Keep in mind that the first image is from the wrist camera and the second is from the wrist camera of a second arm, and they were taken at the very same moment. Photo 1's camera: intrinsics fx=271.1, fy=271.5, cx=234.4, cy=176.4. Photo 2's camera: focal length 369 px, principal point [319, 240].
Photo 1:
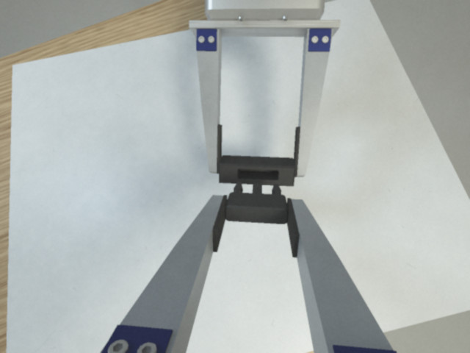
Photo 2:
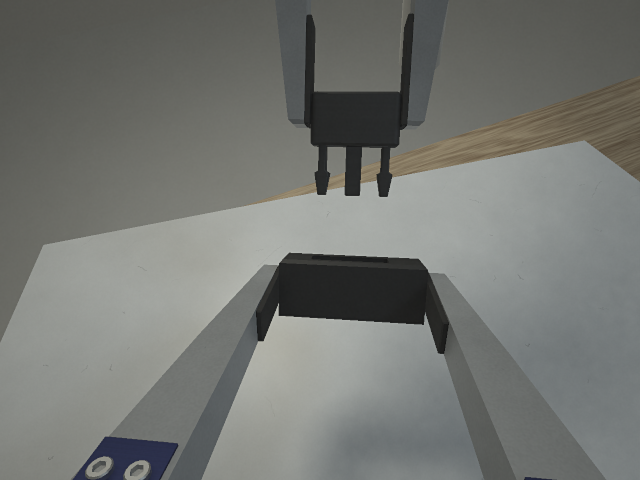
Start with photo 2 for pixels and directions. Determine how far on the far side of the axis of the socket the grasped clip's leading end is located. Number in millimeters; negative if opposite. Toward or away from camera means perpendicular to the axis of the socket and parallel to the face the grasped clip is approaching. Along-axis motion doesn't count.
0.0
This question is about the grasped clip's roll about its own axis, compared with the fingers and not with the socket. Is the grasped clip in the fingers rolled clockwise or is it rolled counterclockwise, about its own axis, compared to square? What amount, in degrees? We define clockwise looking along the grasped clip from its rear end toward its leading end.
0 degrees
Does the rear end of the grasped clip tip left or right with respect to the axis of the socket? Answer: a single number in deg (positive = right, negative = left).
0
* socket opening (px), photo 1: [257, 174]
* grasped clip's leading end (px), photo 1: [257, 187]
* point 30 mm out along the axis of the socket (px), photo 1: [257, 188]
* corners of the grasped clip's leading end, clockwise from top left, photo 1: [237, 182], [278, 183], [277, 193], [236, 191]
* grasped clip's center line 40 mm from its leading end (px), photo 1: [256, 213]
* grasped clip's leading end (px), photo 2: [352, 195]
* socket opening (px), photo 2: [349, 259]
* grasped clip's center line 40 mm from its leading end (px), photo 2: [356, 102]
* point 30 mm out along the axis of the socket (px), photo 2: [352, 193]
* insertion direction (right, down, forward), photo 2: [-0.03, 0.99, 0.16]
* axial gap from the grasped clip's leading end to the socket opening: 29.1 mm
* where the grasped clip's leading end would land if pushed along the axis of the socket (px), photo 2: [349, 259]
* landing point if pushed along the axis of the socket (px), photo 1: [257, 174]
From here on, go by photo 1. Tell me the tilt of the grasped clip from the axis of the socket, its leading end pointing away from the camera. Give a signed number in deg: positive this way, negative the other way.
0
